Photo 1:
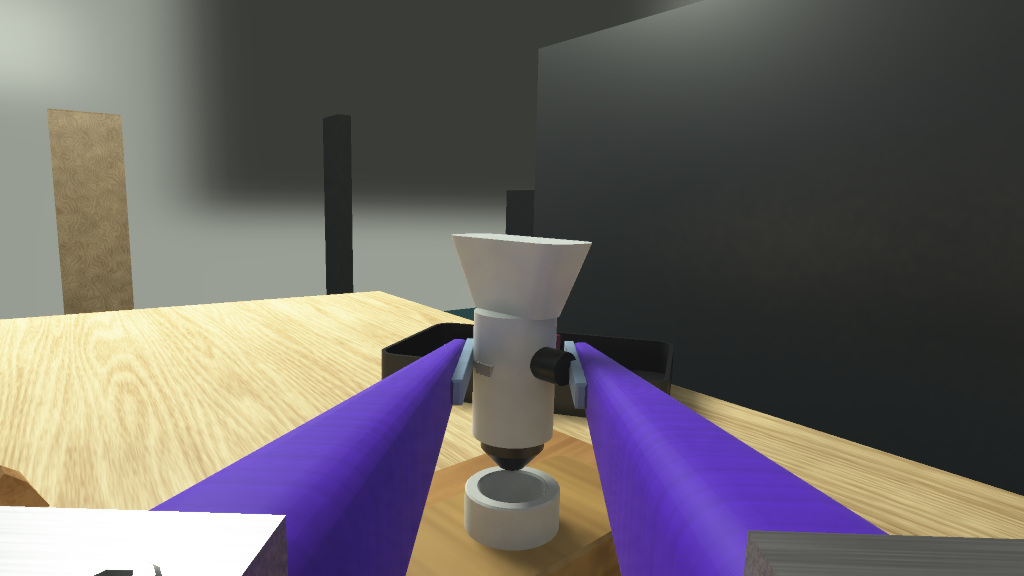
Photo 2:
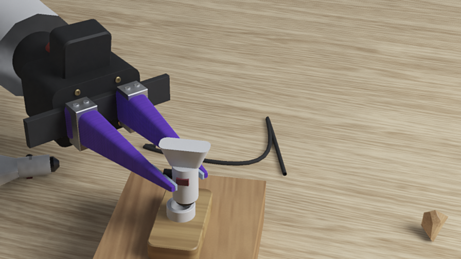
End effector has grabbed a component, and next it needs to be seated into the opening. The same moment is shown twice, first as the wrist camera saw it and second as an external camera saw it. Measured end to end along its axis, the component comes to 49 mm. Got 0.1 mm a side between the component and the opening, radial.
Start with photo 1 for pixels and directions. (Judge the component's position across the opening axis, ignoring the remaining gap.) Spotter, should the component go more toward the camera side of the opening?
Yes
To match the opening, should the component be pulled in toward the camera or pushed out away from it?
Pulled in
